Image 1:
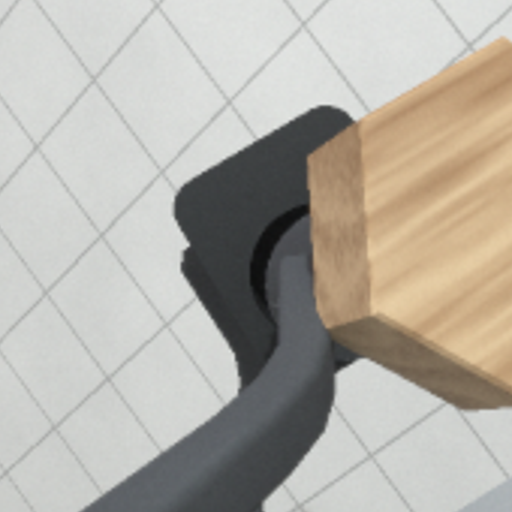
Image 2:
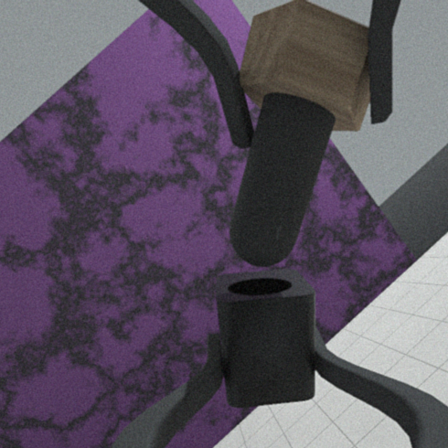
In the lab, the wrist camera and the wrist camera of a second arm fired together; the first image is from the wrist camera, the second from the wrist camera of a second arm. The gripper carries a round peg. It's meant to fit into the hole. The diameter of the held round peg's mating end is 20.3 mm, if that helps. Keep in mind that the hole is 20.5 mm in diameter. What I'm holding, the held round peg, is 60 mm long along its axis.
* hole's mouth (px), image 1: (321,272)
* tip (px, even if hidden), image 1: (319,292)
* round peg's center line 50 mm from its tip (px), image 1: (476,232)
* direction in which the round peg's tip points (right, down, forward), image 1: [-0.42, 0.16, 0.90]
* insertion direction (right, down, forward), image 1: [-0.15, -0.06, 0.99]
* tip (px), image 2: (253,264)
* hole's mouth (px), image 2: (259,286)
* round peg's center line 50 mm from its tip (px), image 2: (307,82)
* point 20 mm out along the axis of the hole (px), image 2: (255,220)
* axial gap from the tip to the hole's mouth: 7.2 mm
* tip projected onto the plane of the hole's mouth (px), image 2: (255,287)
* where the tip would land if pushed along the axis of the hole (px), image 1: (317,287)
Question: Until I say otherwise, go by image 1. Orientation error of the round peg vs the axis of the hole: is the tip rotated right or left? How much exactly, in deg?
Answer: left, 16 deg
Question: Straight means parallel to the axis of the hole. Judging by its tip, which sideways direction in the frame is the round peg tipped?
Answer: Left
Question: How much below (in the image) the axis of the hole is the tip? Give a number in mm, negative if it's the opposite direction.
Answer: 2.1
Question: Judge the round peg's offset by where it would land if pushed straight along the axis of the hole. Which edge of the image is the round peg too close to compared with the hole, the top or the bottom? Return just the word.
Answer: bottom
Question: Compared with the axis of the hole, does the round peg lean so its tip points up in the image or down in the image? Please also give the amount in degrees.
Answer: down, 12 deg
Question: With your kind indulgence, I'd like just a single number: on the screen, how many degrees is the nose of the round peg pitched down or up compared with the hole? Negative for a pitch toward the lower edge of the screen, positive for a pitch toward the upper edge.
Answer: -12°
